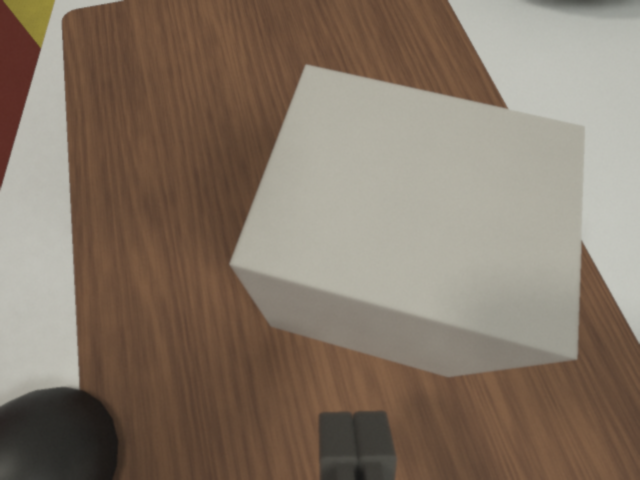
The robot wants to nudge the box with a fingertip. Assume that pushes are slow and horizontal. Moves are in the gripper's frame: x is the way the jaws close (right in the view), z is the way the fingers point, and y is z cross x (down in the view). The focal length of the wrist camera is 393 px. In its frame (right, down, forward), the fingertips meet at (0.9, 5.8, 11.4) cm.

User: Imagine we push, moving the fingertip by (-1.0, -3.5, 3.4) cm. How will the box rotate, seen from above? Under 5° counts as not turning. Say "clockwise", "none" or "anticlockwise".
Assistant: clockwise

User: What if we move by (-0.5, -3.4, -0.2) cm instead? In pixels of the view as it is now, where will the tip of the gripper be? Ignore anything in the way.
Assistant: (336, 348)

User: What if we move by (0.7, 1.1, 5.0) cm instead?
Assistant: (356, 355)
